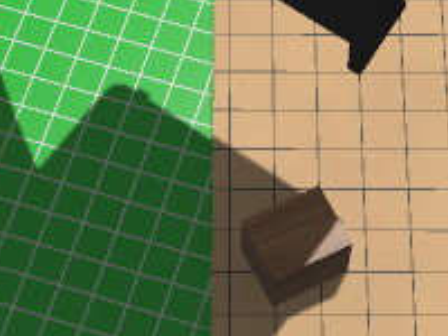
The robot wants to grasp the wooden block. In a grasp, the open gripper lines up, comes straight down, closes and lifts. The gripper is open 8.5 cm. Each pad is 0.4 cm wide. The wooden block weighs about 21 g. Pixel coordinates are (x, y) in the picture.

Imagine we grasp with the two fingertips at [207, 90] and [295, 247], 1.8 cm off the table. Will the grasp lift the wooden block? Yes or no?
No
